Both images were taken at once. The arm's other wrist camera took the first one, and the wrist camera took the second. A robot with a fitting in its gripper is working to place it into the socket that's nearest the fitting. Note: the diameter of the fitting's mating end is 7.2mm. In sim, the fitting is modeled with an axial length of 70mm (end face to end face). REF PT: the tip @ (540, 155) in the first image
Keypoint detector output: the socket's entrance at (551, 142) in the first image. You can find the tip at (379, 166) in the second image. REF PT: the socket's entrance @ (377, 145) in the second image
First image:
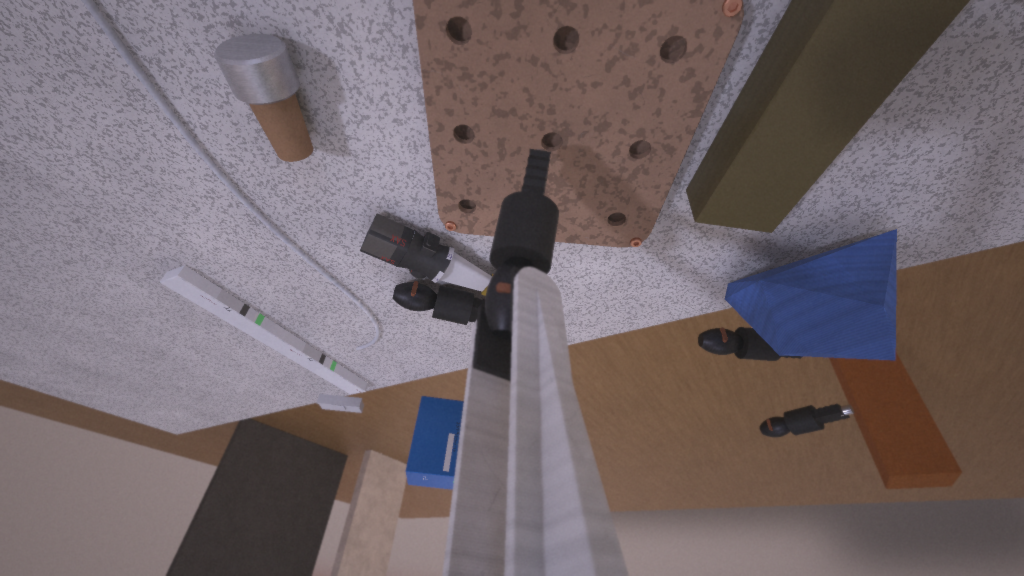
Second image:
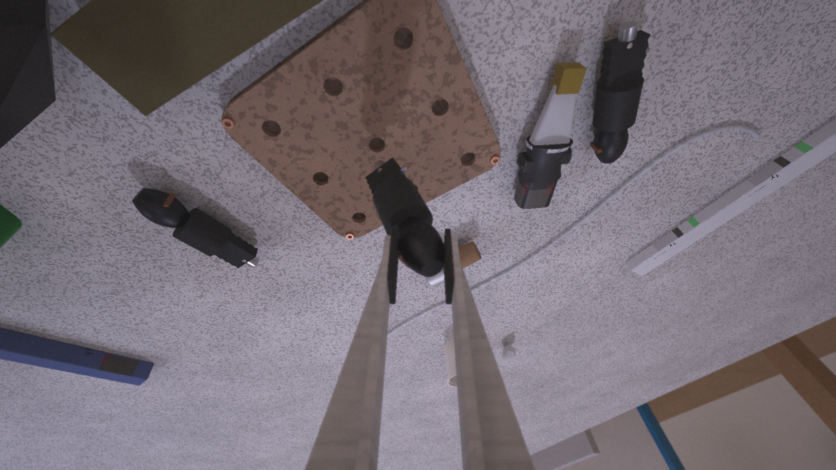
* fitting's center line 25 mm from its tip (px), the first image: (530, 210)
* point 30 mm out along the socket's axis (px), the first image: (550, 192)
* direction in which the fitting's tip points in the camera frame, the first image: [0.17, -0.89, 0.43]
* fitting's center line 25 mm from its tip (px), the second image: (394, 195)
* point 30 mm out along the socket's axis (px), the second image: (380, 179)
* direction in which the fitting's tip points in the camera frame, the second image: [-0.34, -0.66, 0.67]
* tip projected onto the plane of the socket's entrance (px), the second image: (378, 153)
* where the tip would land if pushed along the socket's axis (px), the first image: (541, 136)
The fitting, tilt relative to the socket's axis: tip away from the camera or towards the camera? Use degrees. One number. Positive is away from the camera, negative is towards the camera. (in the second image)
1
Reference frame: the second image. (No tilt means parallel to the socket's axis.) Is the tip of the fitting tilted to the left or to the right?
The tip is tilted to the left.
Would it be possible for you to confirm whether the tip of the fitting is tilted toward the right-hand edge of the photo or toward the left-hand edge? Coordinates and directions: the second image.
It is tilted toward the left-hand edge.
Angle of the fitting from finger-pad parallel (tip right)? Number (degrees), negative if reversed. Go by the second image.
-20
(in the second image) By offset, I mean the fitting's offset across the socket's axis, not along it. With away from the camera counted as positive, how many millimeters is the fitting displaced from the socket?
5 mm
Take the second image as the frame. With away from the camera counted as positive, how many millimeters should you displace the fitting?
-5 mm
